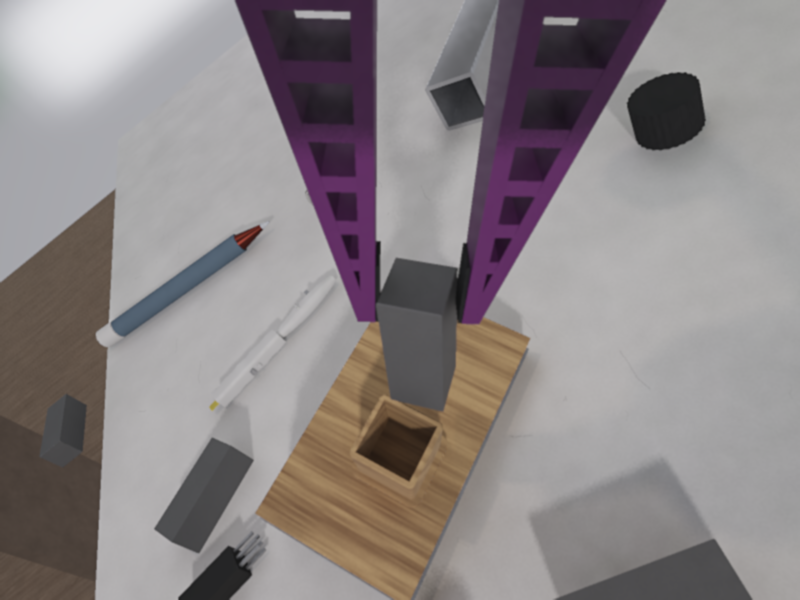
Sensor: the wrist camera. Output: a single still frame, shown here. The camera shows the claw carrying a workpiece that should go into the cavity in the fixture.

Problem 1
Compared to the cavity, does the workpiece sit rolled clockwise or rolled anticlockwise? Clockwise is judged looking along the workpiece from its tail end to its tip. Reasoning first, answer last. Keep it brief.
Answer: Across its tip, its midline runs from [398, 377] to [449, 389]
Matched to the cavity, that would run from [400, 373] to [448, 393]
So it's rolled about 12° anticlockwise
Answer: Anticlockwise
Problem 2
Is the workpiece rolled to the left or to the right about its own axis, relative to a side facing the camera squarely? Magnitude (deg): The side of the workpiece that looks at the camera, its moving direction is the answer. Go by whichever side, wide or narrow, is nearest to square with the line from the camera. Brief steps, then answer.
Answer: Across its tip, its midline runs from [398, 377] to [449, 389]
Square to the camera, that would run from [397, 384] to [450, 381]
So it's rolled about 18° to the left
Answer: Left, 18°
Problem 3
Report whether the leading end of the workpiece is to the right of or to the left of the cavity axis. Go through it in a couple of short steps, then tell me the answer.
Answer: Tip at [423, 383], cavity at [396, 439]
Gap along the axis ≈ 2.8 mm
Pushed straight in, it lands at [423, 386]
Its miss has a component of 31.1 px to the right
Scale that way ≈ 3.63 px/mm
Offset = 31.1 / 3.63 = 8.6 mm
Answer: Right
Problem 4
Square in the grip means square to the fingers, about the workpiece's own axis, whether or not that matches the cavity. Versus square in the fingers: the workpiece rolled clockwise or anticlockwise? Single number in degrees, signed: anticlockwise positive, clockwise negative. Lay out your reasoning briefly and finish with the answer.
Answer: Across its tip, its midline runs from [398, 377] to [449, 389]
Square in the fingers, that would run from [397, 384] to [450, 382]
So it's rolled about 17° clockwise
Answer: -17
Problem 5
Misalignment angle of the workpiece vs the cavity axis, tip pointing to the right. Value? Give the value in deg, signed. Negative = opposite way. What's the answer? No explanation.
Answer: 1
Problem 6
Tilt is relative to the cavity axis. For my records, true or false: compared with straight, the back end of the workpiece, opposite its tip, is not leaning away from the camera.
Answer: False
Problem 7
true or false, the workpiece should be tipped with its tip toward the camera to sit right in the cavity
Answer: false
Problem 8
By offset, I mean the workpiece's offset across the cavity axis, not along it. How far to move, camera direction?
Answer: 14.2 mm toward the camera.
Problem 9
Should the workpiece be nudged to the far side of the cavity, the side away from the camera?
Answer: No
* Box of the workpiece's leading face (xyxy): [390, 356, 455, 412]
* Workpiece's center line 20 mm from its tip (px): [421, 340]
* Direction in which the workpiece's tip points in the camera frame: [0.08, 0.65, 0.76]
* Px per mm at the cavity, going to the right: 3.7
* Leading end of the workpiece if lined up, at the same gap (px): [396, 436]
